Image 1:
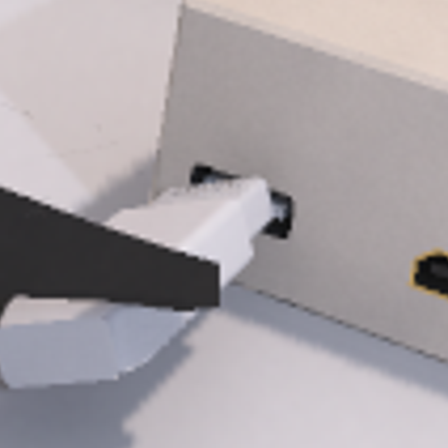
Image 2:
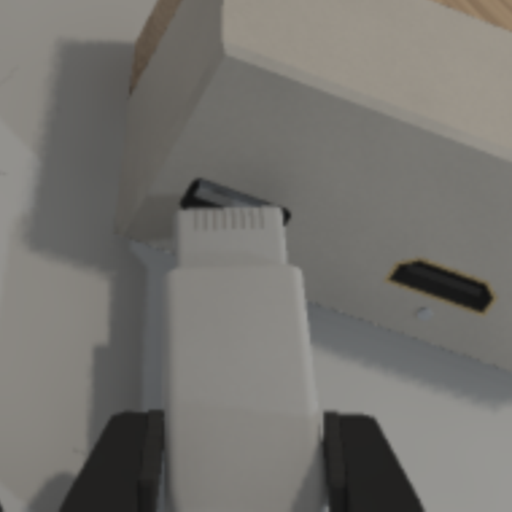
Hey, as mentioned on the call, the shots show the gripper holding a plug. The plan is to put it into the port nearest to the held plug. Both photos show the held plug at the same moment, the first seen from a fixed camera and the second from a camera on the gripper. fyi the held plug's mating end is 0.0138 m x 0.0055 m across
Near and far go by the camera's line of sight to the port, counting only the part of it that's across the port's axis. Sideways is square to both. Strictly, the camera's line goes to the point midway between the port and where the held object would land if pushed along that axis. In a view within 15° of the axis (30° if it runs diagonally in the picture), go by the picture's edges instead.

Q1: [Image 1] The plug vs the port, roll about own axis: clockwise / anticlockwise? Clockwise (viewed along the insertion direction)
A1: Anticlockwise

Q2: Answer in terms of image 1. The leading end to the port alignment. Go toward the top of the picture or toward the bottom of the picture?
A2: Down

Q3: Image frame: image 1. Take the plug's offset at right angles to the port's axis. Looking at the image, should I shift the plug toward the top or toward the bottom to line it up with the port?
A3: Shift it toward the bottom of the image.

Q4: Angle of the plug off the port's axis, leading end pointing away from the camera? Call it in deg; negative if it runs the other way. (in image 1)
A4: 2.9

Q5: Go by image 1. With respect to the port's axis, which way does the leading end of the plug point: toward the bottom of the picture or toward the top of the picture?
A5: Up

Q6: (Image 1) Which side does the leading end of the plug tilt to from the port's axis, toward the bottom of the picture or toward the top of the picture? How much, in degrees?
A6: Up, 2.2°

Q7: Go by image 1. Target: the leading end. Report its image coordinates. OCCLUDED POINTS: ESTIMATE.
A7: [219, 203]

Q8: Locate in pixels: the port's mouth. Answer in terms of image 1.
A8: [240, 201]

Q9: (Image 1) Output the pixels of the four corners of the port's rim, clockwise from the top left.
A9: [193, 161], [296, 198], [288, 242], [185, 204]

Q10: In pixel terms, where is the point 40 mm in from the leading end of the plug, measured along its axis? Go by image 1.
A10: [81, 328]

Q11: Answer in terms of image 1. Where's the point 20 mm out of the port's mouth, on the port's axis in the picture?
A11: [167, 258]

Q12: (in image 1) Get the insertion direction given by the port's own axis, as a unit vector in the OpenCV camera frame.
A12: [0.44, -0.19, 0.88]

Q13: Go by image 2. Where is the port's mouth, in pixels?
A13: [235, 209]

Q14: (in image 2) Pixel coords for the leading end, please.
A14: [228, 222]

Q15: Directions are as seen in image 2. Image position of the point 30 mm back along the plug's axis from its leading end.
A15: [240, 422]

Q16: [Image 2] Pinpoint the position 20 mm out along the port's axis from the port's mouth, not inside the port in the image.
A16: [233, 330]

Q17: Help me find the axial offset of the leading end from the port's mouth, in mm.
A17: 3.5 mm

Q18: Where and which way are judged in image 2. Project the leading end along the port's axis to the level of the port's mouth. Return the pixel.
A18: [228, 203]

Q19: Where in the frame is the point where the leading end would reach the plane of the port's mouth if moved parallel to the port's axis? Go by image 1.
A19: [232, 194]
